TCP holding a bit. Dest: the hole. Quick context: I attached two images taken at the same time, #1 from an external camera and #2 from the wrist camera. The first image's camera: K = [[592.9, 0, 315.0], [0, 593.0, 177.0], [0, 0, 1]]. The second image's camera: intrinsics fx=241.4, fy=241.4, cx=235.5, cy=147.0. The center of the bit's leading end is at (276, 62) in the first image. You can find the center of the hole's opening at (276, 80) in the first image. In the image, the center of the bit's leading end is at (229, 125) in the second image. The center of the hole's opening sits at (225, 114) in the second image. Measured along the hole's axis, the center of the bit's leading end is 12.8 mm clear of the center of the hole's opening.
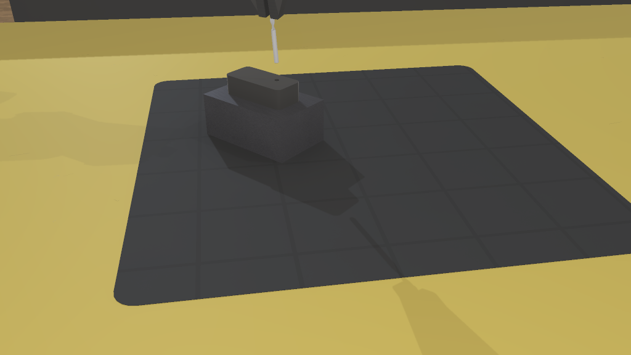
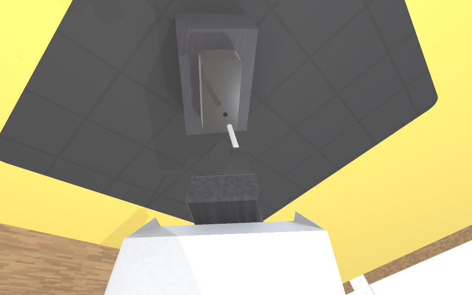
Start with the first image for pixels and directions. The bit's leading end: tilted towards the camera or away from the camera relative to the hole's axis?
Towards
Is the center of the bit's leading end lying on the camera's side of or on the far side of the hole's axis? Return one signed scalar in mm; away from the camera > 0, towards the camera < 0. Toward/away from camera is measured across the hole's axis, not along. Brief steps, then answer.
The first image: leading end at (276, 62), hole at (276, 80)
The second image: leading end at (229, 125), hole at (225, 114)
Let g be the gap along the axis, d the offset away from the first image's camera, and s the offset to the right in the first image
s ≈ 0.3 mm
In the first image it looks 12.1 mm out along the axis: 0.94 g + 0.35 d = 12.1
In the second image it looks 0.5 mm across the axis (right is positive): 0.89 d + 0.45 s = 0.5
Solving: g = 12.7 mm, d = 0.4 mm
Answer: 0.4
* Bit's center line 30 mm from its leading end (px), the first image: (272, 20)
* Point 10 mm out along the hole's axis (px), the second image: (227, 123)
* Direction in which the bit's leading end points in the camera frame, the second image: [-0.19, -0.60, 0.78]
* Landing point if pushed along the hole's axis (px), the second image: (225, 114)
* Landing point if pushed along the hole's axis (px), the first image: (277, 79)
